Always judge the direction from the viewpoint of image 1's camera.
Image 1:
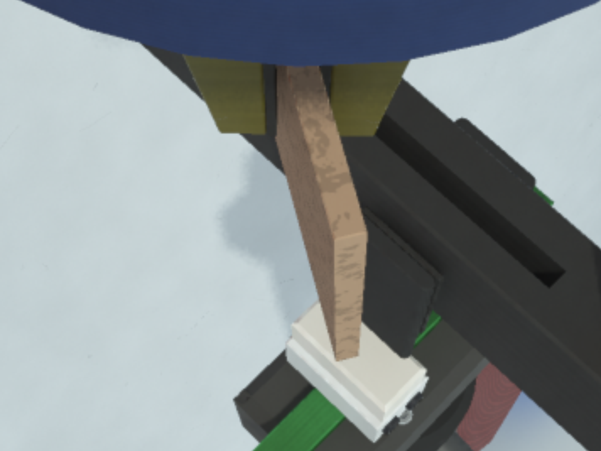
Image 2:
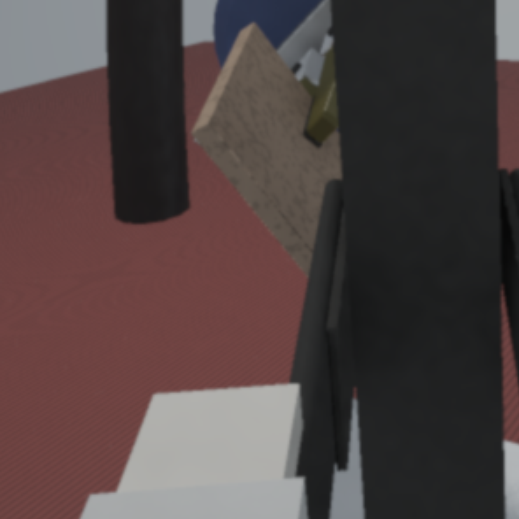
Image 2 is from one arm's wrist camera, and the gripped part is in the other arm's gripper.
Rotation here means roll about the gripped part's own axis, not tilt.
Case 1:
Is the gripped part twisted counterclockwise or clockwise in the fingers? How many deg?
14 degrees counterclockwise

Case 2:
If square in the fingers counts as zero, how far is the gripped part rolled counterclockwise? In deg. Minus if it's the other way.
+14
